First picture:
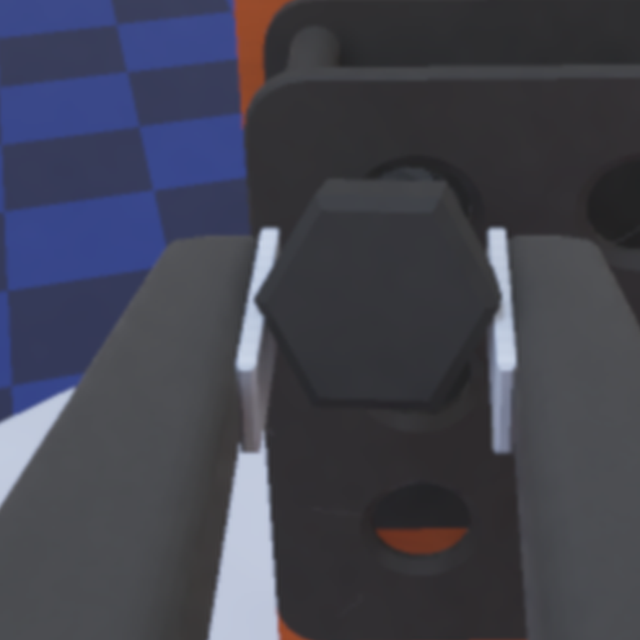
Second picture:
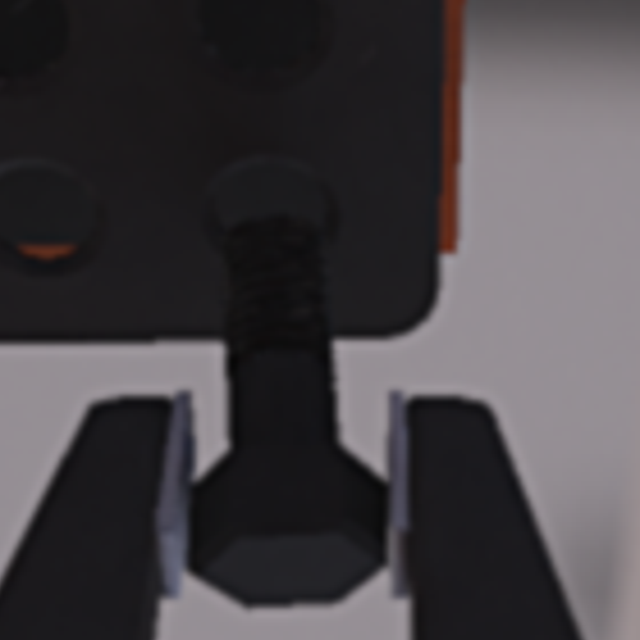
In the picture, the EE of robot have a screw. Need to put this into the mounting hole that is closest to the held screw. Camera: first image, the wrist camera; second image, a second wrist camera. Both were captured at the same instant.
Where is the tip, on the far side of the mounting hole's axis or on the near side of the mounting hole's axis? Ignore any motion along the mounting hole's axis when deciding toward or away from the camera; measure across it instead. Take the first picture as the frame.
Near side
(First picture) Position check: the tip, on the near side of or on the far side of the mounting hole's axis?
Near side
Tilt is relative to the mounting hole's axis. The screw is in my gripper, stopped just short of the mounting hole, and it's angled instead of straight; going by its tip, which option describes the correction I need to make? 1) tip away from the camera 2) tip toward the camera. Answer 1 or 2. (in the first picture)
2
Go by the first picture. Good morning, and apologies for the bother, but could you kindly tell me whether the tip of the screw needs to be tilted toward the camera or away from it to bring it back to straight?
Toward
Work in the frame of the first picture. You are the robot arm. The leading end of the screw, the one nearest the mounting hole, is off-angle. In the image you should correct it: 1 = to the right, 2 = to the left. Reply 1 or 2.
2
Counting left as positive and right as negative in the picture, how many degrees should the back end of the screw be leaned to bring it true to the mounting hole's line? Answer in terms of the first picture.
-4°
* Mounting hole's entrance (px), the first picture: [416, 215]
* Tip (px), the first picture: [411, 218]
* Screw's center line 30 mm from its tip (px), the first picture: [380, 293]
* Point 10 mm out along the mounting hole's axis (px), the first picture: [415, 273]
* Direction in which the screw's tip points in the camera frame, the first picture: [0.03, -0.07, 1.00]
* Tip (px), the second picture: [273, 243]
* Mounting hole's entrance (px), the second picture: [270, 216]
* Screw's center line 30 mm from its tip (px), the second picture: [288, 532]
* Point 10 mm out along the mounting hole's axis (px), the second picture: [265, 276]
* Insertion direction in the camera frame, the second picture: [0.00, -0.64, 0.77]
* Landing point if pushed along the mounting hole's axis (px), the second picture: [275, 228]
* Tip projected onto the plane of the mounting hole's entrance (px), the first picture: [412, 203]
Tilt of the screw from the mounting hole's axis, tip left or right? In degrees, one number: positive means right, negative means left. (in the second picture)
-6
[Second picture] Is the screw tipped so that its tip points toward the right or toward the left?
Its tip points toward the left.
